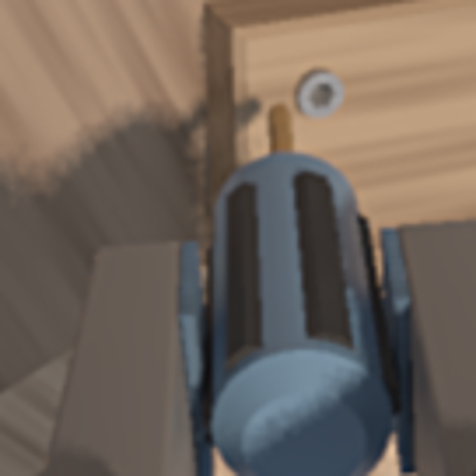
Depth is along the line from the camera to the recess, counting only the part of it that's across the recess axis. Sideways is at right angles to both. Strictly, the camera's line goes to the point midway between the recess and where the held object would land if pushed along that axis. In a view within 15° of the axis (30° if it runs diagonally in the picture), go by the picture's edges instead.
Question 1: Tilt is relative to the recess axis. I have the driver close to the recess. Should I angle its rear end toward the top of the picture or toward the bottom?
Top

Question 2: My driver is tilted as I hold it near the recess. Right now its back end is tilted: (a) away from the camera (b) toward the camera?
b

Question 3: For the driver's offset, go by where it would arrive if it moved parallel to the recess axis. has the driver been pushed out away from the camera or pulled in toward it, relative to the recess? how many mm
pulled in toward the camera, 8 mm

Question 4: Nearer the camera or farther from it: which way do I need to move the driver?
Farther from it.
